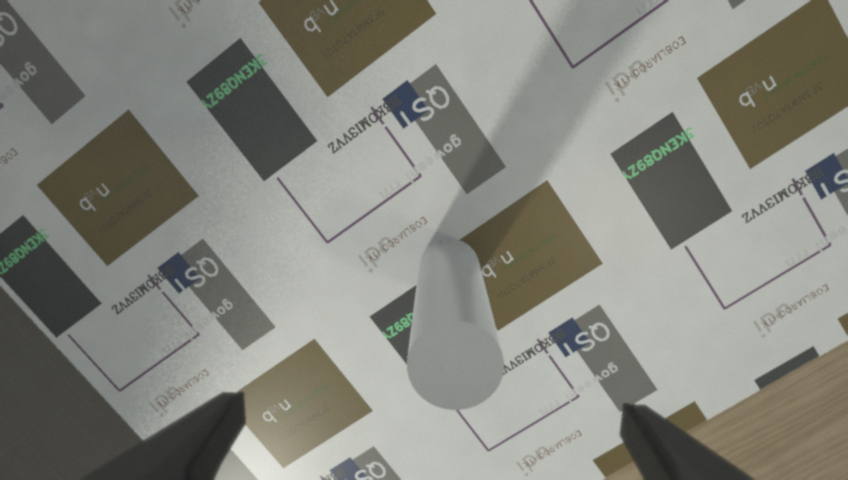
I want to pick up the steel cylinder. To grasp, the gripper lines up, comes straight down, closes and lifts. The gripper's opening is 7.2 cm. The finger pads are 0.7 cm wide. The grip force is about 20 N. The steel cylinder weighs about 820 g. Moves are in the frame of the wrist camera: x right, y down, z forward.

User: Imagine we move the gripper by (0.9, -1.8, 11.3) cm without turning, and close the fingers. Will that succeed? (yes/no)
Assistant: no
